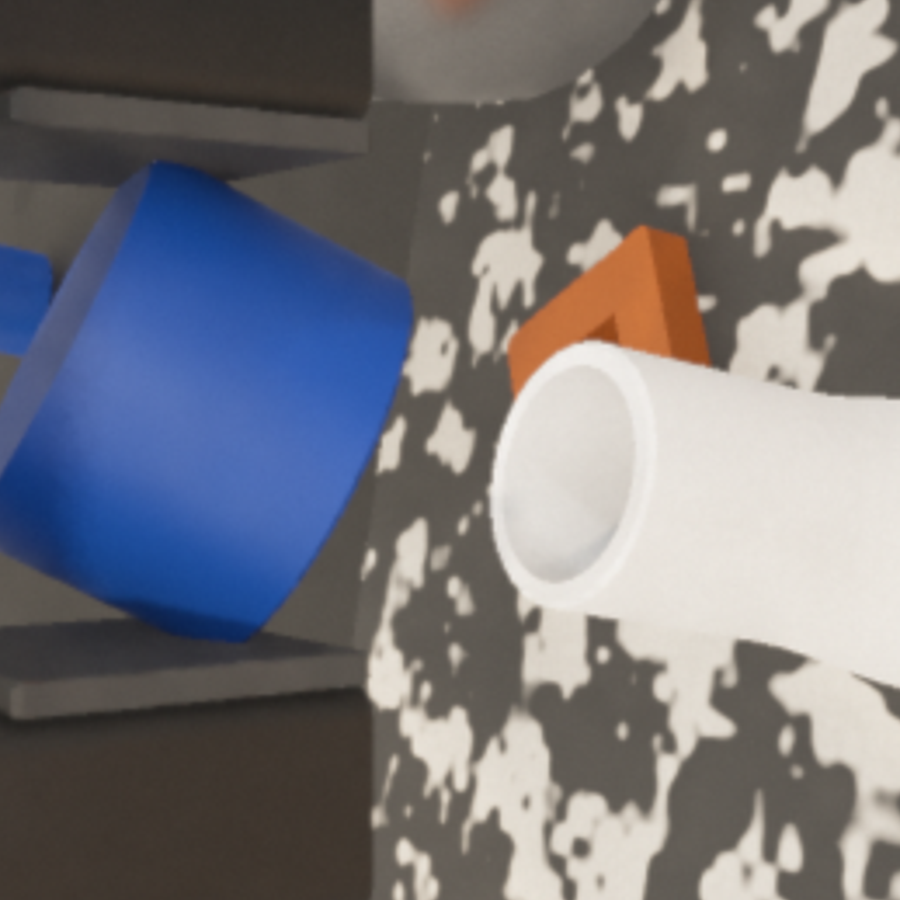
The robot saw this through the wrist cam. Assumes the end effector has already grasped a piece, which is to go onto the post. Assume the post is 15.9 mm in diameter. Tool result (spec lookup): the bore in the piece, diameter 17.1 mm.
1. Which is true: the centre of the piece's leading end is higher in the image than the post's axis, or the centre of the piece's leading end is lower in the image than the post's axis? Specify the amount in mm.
lower, 2.3 mm
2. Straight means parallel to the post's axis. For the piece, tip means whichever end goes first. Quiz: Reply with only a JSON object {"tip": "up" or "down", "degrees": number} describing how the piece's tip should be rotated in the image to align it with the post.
{"tip": "up", "degrees": 16}
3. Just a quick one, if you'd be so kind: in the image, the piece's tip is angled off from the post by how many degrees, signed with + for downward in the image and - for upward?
+16°
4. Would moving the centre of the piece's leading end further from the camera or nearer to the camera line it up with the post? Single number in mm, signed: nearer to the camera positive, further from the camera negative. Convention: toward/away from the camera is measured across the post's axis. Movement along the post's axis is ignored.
-7.1
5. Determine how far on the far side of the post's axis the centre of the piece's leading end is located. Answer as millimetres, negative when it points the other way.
-7.1
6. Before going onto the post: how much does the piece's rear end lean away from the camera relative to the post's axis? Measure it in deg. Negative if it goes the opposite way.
13
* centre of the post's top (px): (565, 473)
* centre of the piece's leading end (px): (305, 466)
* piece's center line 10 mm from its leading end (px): (130, 376)
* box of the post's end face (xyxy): [489, 341, 651, 607]
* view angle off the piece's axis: 76°
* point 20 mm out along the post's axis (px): (263, 413)
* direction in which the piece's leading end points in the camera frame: [0.87, 0.45, 0.20]
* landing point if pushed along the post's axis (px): (630, 526)
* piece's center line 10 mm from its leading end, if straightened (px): (124, 432)
